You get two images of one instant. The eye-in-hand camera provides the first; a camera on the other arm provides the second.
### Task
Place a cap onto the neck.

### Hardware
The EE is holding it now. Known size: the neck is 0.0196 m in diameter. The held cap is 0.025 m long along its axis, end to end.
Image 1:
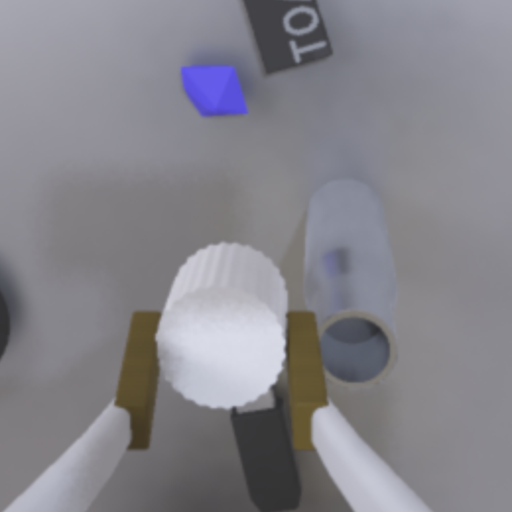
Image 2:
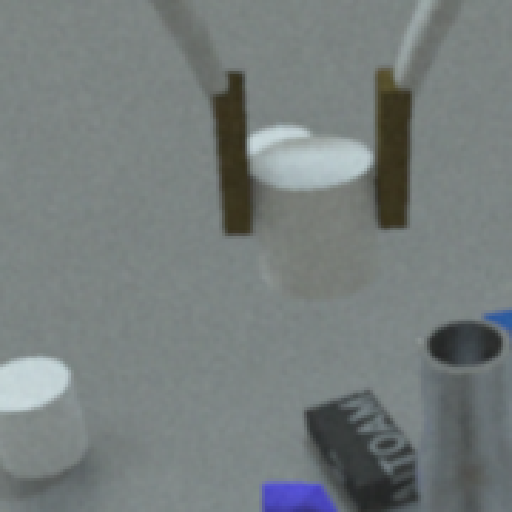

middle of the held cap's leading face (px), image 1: (229, 297)
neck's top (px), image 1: (354, 350)
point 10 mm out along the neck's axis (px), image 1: (355, 372)
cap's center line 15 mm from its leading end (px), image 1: (224, 326)
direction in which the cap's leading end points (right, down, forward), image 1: [0.06, -0.13, 0.99]
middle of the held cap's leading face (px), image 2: (321, 269)
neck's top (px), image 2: (465, 343)
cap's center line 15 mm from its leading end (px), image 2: (314, 205)
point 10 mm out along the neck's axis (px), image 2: (463, 304)
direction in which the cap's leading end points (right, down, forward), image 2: [0.00, 0.83, 0.56]
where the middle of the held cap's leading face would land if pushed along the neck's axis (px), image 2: (327, 314)
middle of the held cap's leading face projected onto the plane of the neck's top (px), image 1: (234, 276)
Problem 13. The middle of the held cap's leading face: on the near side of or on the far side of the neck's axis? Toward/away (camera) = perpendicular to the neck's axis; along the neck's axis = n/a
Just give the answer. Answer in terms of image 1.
near side
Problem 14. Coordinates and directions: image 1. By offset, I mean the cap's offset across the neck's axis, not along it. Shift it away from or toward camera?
Away
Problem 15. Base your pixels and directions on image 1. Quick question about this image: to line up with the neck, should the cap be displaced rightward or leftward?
It should be displaced rightward.
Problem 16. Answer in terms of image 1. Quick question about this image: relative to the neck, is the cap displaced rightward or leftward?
It's displaced leftward.
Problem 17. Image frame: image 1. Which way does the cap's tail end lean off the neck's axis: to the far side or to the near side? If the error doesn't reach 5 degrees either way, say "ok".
ok
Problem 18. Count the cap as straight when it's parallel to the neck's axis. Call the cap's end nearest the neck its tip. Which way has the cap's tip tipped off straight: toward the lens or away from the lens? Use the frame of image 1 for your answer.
Away from the lens, by 3°.
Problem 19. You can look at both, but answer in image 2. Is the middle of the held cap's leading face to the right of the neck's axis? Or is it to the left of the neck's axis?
left
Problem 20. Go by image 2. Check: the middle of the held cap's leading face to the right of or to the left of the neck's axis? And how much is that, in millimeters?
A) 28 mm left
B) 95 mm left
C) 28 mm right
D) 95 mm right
A
